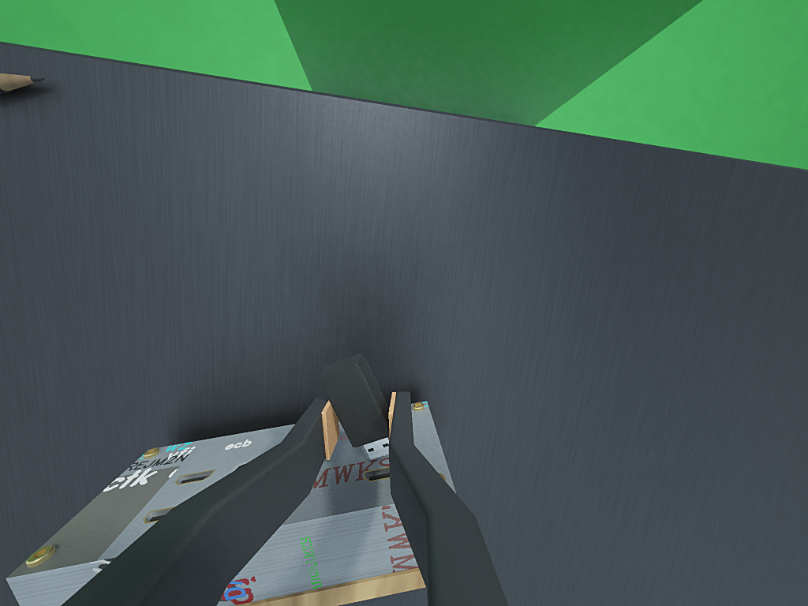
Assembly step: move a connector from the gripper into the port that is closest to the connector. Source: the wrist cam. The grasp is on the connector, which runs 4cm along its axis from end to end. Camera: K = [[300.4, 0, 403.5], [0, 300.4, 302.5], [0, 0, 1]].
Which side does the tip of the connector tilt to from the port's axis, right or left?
Right
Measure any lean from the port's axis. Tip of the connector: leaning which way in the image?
Right
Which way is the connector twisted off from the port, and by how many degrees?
Clockwise, 8°
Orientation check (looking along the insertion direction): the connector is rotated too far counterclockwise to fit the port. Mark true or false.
False
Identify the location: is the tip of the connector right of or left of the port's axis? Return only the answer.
Right
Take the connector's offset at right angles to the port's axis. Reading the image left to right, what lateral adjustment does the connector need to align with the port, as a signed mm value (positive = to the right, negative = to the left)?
-2 mm
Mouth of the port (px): (383, 473)
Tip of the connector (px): (383, 452)
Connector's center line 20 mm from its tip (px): (362, 409)
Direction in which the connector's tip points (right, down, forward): [0.37, 0.90, 0.21]
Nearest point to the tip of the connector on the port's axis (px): (379, 452)
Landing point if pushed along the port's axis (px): (386, 473)
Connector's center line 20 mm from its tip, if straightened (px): (375, 406)
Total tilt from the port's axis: 14 degrees
